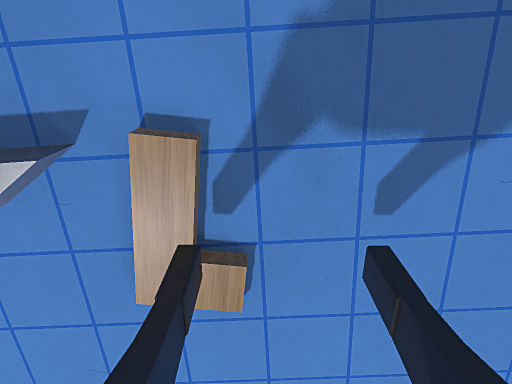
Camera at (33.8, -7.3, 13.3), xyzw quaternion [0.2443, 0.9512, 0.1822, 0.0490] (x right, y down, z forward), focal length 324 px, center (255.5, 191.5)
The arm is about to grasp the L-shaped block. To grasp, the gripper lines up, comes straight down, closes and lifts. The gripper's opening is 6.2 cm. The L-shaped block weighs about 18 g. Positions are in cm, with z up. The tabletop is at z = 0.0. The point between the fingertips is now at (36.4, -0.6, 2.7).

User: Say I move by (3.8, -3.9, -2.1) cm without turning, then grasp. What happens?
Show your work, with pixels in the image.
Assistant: Open fingertips: (83, 201) and (229, 202)
Their height above the table: 0.6 cm
Way in: clear.
The fingers overlap it by 0.5 cm from their tips.
Width at the pads: 2.5 cm
Once gripped, the pads press on it head-on.
Weight: about 18 g
Center of mass: (179, 238), 1.8 cm horizontally from the middle of where it's gripped
The pads can hold that.
Answer: It's held firmly, and lifts cleanly.

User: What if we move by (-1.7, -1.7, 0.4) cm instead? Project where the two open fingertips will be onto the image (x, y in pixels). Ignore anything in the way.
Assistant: (213, 211) and (394, 212)
